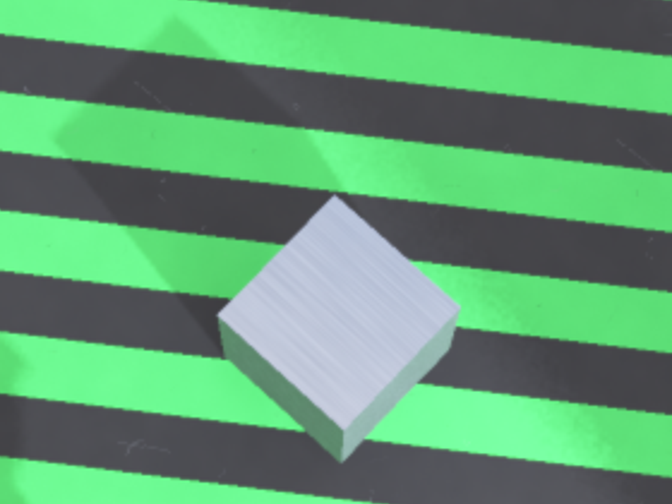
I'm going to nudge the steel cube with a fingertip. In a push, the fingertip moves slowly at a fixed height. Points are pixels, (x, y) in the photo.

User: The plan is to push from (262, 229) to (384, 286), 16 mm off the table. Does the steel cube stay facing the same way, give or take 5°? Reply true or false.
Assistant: false

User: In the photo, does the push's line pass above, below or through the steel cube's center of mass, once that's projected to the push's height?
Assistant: Above it
